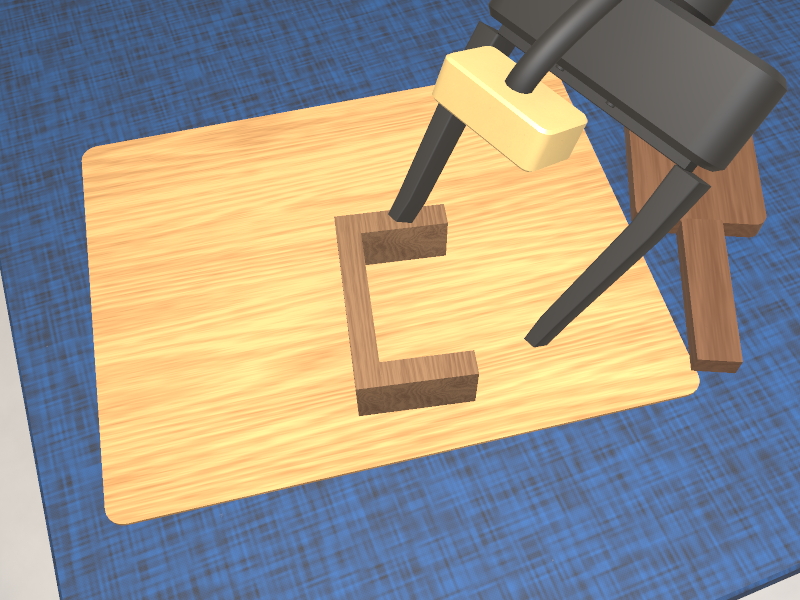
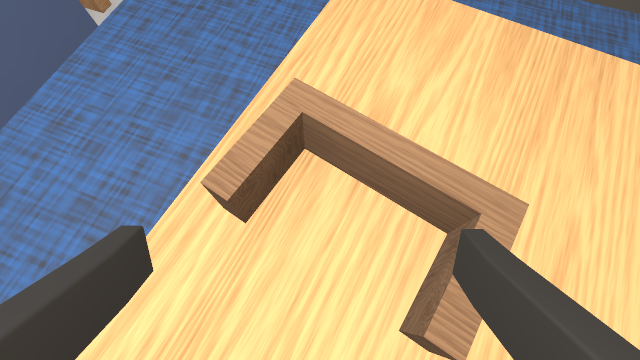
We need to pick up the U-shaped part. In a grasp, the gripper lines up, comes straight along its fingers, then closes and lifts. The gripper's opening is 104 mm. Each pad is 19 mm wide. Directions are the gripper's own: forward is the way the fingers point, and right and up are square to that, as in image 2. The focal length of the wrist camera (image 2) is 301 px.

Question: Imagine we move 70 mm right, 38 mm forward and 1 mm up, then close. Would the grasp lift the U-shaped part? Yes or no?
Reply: Yes

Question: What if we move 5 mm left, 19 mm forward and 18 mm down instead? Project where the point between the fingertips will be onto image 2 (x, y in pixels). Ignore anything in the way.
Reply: (292, 260)

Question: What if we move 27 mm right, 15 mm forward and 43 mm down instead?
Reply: (368, 313)

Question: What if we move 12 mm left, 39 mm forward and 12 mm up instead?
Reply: (280, 175)

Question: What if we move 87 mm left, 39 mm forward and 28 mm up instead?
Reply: (101, 140)

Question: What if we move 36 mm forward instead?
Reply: (307, 204)

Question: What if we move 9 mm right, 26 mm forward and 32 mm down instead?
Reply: (327, 276)

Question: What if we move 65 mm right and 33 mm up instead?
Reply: (519, 160)
